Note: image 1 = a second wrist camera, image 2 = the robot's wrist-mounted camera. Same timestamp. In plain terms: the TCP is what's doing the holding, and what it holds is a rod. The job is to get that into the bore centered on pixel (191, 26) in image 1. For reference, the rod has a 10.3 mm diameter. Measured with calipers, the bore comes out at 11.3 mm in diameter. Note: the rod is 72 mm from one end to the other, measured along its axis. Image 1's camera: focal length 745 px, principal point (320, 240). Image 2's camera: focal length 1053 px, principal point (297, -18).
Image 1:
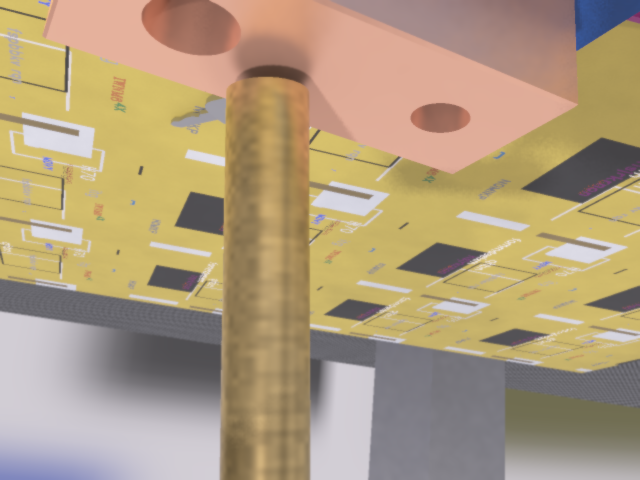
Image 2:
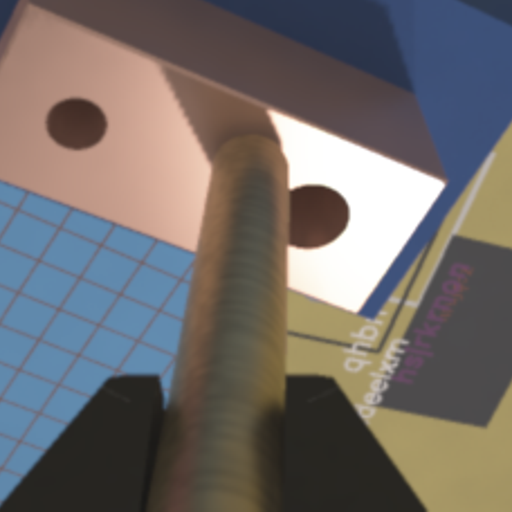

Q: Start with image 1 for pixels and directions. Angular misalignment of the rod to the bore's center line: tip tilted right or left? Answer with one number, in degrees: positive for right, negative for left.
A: -7
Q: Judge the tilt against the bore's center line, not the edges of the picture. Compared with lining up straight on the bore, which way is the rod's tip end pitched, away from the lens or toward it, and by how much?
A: Toward the lens, 9°
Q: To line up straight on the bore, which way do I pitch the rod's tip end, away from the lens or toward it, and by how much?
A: Away from the lens, 9°
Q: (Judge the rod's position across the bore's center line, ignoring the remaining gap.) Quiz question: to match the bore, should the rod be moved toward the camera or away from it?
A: Toward it
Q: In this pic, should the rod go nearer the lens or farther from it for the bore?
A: Nearer
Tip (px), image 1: (267, 93)
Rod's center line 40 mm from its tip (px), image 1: (265, 425)
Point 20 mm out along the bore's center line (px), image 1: (163, 188)
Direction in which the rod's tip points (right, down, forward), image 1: [-0.01, -0.98, 0.17]
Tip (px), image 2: (250, 170)
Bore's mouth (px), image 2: (311, 217)
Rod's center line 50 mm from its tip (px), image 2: (225, 415)
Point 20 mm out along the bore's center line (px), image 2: (327, 318)
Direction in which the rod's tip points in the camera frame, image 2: [0.00, -0.24, 0.97]
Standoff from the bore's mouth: 2 mm
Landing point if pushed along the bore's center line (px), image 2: (250, 161)
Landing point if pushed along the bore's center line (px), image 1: (269, 77)
